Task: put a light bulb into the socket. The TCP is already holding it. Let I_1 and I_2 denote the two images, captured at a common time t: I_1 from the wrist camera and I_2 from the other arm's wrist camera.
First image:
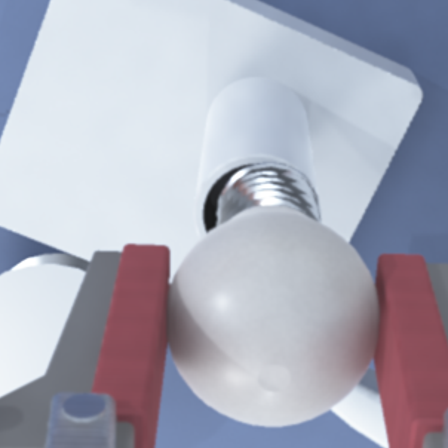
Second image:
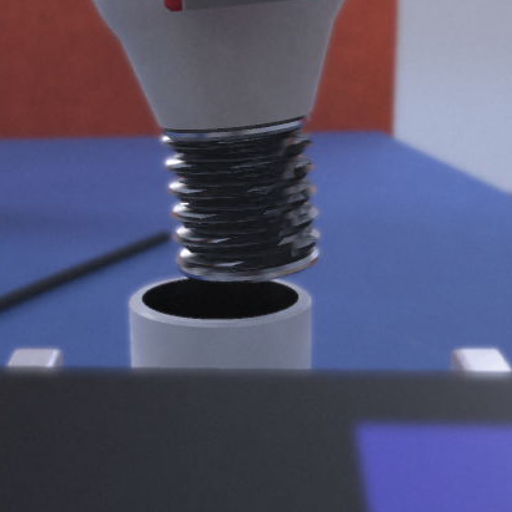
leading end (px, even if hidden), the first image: (269, 206)
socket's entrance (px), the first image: (256, 215)
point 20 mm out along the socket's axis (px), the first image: (256, 261)
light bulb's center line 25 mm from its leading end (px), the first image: (271, 280)
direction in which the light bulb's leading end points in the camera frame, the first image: [-0.01, -0.50, 0.87]
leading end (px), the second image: (249, 264)
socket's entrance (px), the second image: (220, 296)
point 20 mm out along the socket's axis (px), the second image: (218, 126)
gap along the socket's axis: 0.43 cm
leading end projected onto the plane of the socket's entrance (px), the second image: (249, 299)
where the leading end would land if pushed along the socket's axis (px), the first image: (268, 197)

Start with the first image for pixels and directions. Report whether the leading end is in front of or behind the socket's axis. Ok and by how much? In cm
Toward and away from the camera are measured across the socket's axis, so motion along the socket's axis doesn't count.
0.31 cm in front

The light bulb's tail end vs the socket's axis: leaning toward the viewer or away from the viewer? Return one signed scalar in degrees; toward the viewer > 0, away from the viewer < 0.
-5

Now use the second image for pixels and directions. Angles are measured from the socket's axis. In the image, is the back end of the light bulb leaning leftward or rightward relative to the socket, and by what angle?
Leftward, 5°

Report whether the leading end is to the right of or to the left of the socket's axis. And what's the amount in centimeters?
0.34 cm right

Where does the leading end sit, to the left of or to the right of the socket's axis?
right
